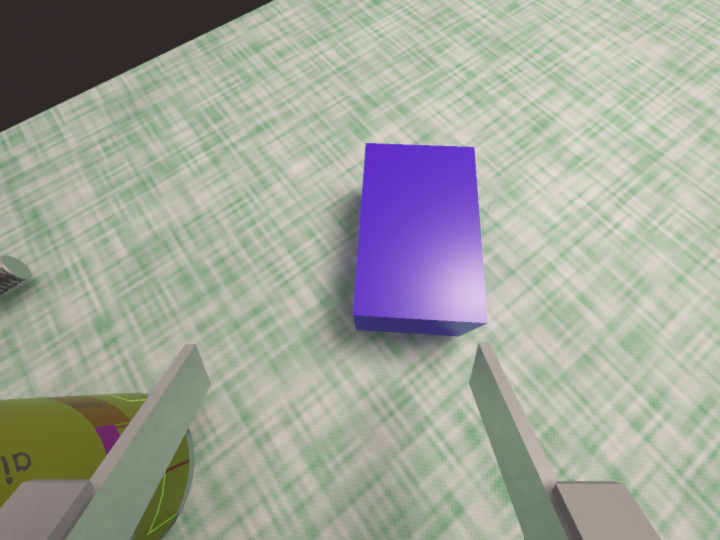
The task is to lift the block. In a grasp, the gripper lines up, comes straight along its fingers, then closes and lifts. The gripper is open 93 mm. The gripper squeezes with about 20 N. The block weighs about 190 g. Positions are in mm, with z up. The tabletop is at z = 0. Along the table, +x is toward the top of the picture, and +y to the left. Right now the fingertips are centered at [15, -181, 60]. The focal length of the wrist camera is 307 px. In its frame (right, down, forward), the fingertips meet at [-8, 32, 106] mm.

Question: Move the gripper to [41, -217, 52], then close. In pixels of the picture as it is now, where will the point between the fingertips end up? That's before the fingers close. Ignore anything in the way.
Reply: [431, 296]

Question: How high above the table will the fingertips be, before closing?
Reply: 52 mm

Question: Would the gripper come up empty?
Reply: Yes.

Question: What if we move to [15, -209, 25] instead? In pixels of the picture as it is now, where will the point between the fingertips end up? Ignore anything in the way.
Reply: [404, 366]

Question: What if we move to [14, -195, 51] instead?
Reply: [377, 367]
